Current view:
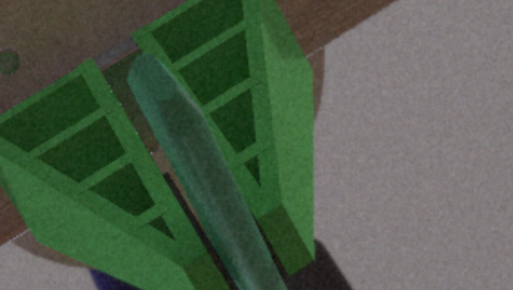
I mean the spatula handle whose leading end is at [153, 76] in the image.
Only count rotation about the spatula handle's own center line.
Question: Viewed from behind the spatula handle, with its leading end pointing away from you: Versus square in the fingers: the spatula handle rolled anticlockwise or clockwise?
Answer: Clockwise
